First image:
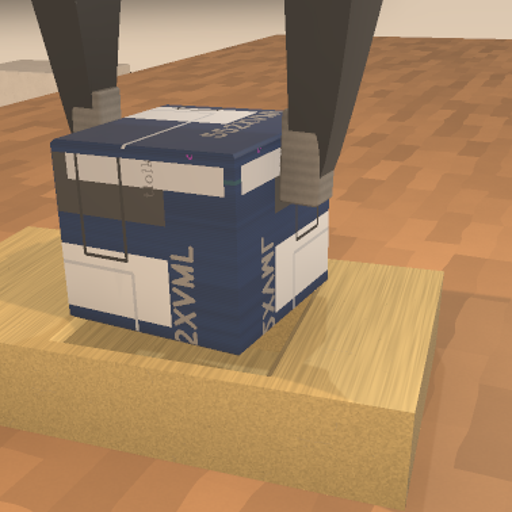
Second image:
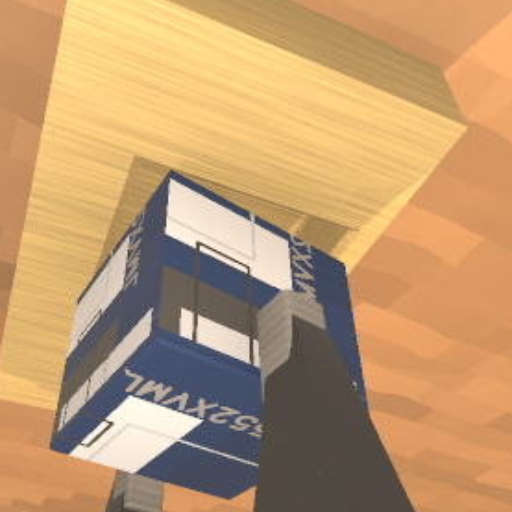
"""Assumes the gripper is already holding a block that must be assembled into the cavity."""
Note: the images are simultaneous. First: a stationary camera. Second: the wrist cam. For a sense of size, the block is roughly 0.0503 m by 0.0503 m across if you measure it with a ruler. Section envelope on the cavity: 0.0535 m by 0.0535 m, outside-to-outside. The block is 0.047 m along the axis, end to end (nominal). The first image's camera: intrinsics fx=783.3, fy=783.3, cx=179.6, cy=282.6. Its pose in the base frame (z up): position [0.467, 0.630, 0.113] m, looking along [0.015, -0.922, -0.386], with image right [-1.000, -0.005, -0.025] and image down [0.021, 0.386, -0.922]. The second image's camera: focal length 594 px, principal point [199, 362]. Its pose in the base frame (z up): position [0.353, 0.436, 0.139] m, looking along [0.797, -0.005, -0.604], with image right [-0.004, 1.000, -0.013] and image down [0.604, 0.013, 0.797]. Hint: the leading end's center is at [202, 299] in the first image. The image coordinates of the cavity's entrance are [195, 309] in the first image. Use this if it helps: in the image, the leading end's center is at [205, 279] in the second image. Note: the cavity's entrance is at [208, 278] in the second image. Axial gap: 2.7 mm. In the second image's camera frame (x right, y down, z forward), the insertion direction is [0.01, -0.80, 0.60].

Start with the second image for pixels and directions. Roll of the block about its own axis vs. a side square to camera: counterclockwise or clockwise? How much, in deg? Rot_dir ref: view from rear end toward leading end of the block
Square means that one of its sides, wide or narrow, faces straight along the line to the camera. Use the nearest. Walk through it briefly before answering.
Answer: Across its leading end, its midline runs from [121, 241] to [278, 313]
Square to the camera, that would run from [112, 277] to [298, 282]
So it's rolled about 32° clockwise
Answer: clockwise, 32°

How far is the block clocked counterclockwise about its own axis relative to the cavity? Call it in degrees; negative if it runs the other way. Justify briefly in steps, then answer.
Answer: Across its leading end, its midline runs from [121, 241] to [278, 313]
Matched to the cavity, that would run from [114, 254] to [288, 303]
So it's rolled about 11° clockwise
Answer: -11

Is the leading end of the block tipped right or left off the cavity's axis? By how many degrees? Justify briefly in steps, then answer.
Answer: Leading end at [205, 279]
30 mm back along its center line: [202, 374]
If it were straight, that would be at [204, 372]
The difference has a component of 1.5 px left
At about 4.31 px/mm, that's 1.5 / 4.31 = 0.3 mm
Its rear end leans asin(0.3 / 30) = 1° that way, so its leading end points right
Answer: right, 1°

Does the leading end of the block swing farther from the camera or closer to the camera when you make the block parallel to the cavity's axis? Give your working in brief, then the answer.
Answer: If it were straight, the block would be seen about 45° from end-on
It's seen about 47° from end-on
Its rear end leans 47 - 45 = 2° farther from the camera, so its leading end points closer to the camera
Answer: farther

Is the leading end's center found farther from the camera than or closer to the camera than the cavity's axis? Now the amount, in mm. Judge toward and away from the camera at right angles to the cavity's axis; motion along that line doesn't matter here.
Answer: closer, 2.0 mm

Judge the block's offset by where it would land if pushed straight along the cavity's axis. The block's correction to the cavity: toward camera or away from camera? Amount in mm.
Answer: Away from camera, 2.0 mm.
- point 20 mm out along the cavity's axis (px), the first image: [194, 239]
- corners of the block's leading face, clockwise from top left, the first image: [74, 316], [176, 257], [323, 282], [238, 355]
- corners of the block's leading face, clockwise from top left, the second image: [172, 171], [339, 261], [228, 356], [81, 296]
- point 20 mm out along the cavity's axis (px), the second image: [207, 335]
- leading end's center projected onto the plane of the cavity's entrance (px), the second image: [205, 272]
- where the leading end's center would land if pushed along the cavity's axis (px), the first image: [202, 308]
